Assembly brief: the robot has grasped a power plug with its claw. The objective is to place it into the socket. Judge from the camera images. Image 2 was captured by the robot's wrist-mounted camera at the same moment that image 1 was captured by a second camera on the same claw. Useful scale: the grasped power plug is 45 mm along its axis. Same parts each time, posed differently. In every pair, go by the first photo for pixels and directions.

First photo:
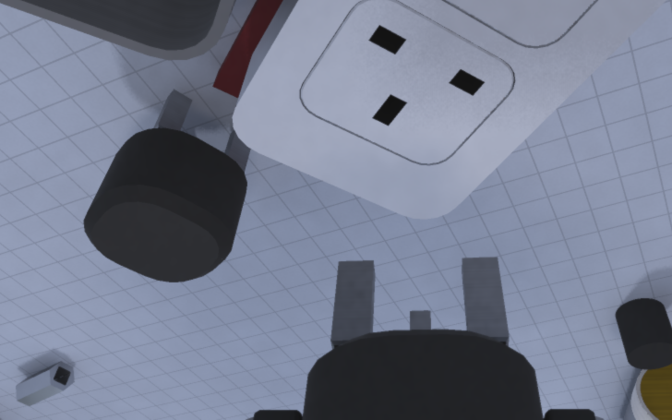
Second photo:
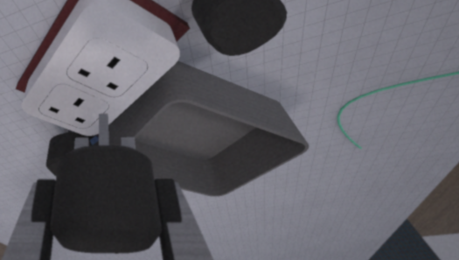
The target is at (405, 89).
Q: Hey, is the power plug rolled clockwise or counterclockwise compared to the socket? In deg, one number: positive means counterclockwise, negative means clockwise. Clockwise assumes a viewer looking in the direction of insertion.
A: 35
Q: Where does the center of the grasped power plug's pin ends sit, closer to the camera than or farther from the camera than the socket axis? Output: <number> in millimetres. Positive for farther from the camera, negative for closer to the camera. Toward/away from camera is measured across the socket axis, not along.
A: 10
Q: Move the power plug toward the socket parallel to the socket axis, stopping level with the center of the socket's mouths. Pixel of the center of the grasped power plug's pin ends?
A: (416, 123)

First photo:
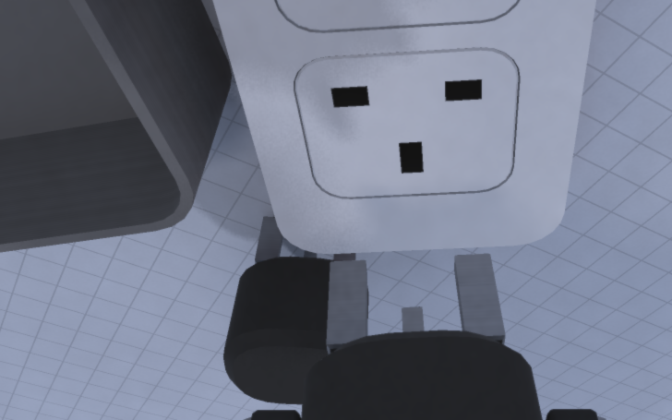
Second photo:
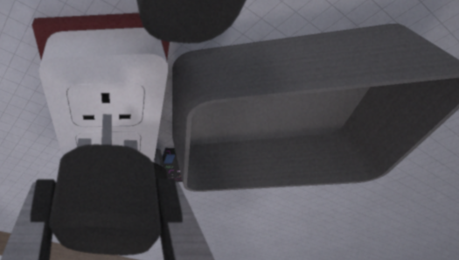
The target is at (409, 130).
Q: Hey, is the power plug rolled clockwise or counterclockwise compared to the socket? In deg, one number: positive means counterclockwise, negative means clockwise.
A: -2
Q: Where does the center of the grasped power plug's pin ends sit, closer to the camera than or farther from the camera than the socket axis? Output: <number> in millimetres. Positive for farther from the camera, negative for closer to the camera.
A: 17
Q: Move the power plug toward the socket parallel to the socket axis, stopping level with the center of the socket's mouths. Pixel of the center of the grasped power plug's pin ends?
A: (409, 189)

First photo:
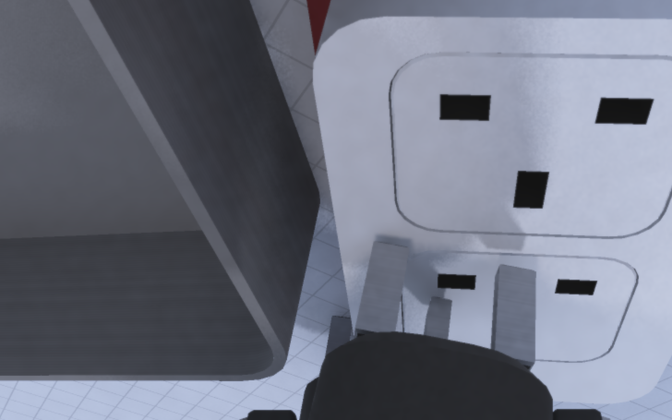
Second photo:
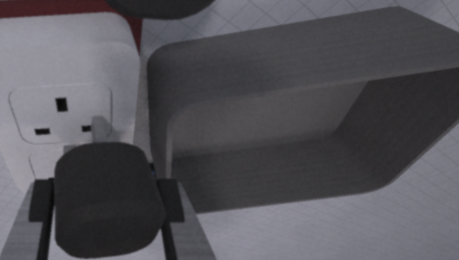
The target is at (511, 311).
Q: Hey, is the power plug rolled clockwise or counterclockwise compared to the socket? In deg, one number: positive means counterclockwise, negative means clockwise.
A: -8
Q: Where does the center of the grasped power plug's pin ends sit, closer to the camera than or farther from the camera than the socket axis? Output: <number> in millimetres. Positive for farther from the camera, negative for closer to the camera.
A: -11
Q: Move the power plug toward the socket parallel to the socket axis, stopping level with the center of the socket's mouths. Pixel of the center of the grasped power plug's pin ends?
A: (445, 278)

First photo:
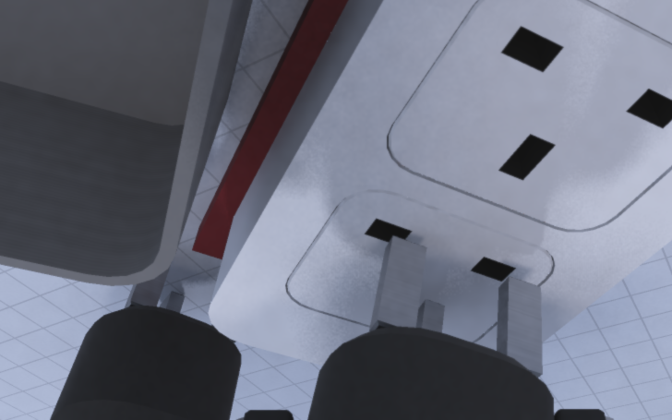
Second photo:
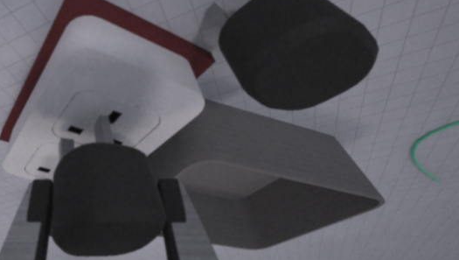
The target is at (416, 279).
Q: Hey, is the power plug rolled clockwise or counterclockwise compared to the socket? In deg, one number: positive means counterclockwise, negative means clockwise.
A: 7
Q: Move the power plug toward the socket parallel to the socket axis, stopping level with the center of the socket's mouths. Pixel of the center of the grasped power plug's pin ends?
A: (442, 279)
